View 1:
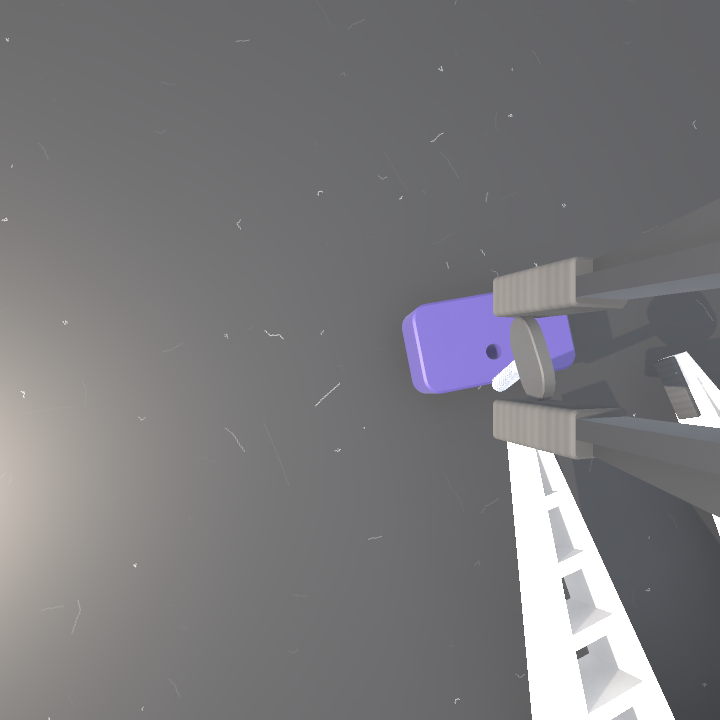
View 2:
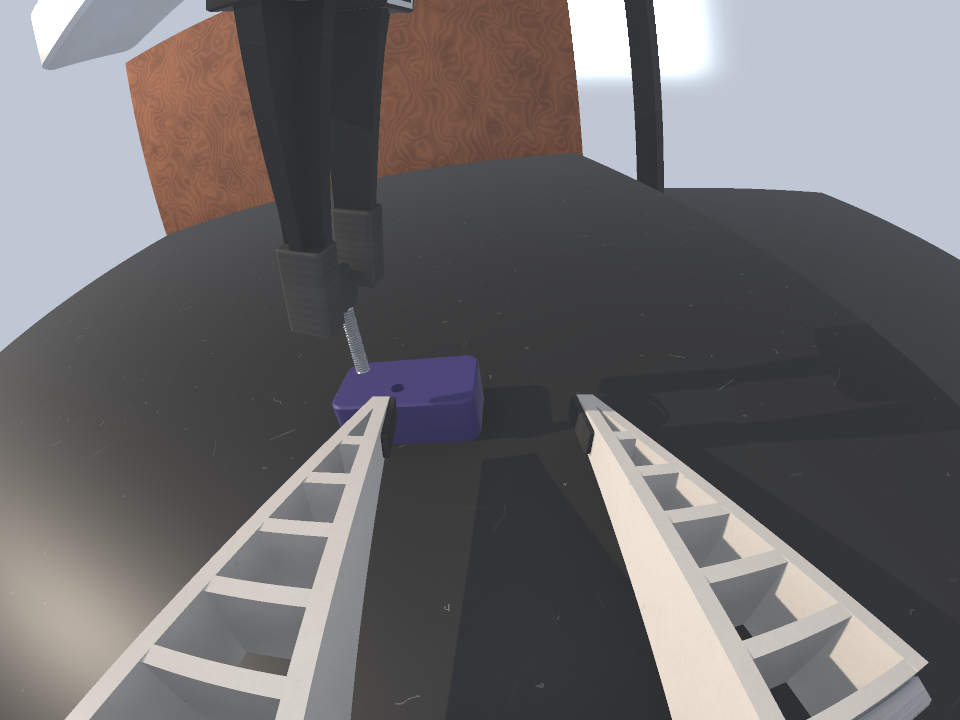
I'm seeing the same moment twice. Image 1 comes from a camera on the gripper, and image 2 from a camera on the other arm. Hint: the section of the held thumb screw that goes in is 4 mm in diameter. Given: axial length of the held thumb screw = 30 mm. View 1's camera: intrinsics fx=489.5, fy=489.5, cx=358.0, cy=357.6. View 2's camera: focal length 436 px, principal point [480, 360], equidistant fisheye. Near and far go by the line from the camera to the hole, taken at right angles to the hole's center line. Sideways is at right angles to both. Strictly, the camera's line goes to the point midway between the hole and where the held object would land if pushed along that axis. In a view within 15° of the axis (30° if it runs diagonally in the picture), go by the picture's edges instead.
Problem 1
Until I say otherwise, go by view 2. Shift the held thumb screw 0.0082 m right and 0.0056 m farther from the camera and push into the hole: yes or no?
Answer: No. Tilt the held thumb screw's tail end 13° closer to the camera, pivoting on its tip. Then make that move, and guide it straight in.
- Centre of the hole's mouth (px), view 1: [493, 351]
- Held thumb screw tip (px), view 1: [499, 384]
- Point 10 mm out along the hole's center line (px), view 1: [508, 348]
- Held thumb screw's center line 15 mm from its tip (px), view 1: [517, 368]
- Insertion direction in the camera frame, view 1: [-0.11, 0.08, 0.99]
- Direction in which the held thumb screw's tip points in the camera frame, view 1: [0.01, 0.27, 0.96]
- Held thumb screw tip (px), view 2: [363, 371]
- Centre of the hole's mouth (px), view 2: [397, 387]
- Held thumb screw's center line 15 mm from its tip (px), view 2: [348, 319]
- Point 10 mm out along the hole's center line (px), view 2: [390, 360]
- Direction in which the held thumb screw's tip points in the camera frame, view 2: [0.19, 0.93, 0.33]
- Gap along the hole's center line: 0.0123 m
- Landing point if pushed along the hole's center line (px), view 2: [374, 406]
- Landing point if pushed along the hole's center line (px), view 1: [481, 385]
